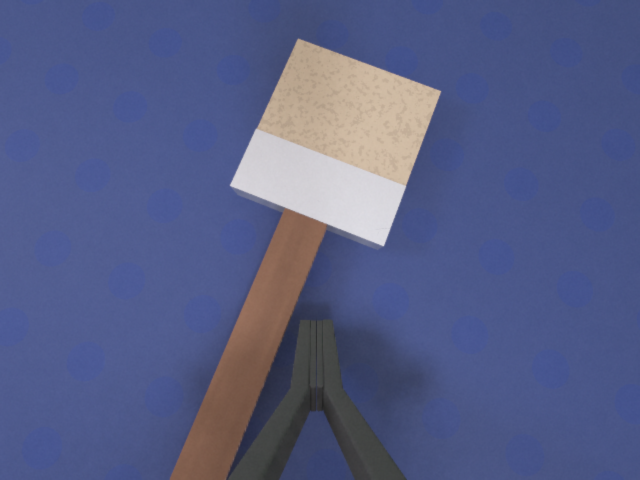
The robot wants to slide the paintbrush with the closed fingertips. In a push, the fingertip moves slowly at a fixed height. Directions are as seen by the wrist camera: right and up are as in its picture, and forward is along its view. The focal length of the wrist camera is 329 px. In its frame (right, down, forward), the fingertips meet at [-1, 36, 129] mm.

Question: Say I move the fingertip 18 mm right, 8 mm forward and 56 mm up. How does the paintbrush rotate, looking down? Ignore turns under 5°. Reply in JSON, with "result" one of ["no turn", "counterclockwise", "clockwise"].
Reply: {"result": "counterclockwise"}

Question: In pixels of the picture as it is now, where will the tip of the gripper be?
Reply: [360, 192]

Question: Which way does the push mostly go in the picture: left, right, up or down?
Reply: up

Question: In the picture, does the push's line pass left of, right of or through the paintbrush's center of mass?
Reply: Right of it
